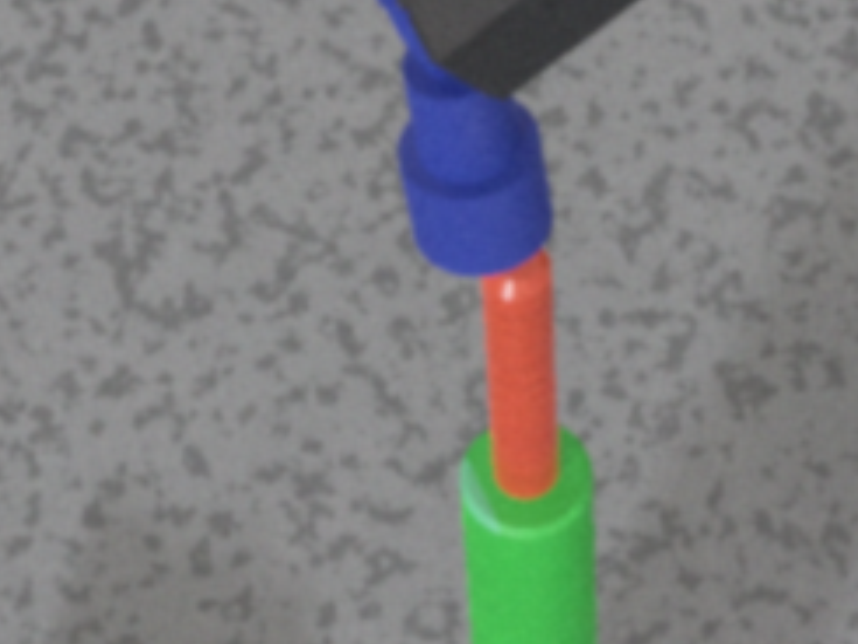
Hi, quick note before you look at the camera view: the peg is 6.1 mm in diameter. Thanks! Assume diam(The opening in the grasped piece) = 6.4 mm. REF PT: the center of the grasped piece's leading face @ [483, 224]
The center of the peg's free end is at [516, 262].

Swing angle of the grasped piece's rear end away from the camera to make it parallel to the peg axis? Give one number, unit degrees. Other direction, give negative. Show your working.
If it were straight, the grasped piece would be seen about 31° from end-on
It's seen about 41° from end-on
Its rear end leans 41 - 31 = 10° away from the camera, so its leading end points towards the camera
Answer: -10

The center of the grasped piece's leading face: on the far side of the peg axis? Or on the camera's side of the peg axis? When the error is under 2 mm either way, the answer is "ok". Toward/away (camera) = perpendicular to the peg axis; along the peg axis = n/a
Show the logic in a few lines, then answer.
Leading end at [483, 224], peg at [516, 262]
Gap along the axis ≈ 11.0 mm
Pushed straight on, it lands at [487, 290]
Its miss has a component of 27.1 px towards the camera
Scale that way ≈ 10.22 px/mm
Offset = 27.1 / 10.22 = 2.7 mm
Answer: camera's side

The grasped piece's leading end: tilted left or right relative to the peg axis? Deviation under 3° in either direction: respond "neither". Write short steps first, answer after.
Leading end at [483, 224]
10 mm back along its center line: [468, 144]
If it were straight, that would be at [480, 160]
The difference has a component of 10.6 px left
At about 12.2 px/mm, that's 10.6 / 12.2 = 0.9 mm
Its rear end leans asin(0.9 / 10) = 5° that way, so its leading end points right
Answer: right

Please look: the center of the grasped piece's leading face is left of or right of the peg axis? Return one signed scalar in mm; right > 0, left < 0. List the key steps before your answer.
Leading end at [483, 224], peg at [516, 262]
Gap along the axis ≈ 11.0 mm
Pushed straight on, it lands at [487, 290]
Its miss has a component of 29.9 px left
Scale that way ≈ 11.65 px/mm
Offset = 29.9 / 11.65 = 2.6 mm
Answer: -2.6

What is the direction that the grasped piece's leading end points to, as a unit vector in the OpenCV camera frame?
[0.11, 0.77, 0.63]

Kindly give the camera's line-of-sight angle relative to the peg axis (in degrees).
30

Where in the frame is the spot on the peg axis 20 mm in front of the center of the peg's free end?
[510, 137]

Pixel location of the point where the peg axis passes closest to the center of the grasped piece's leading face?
[512, 194]
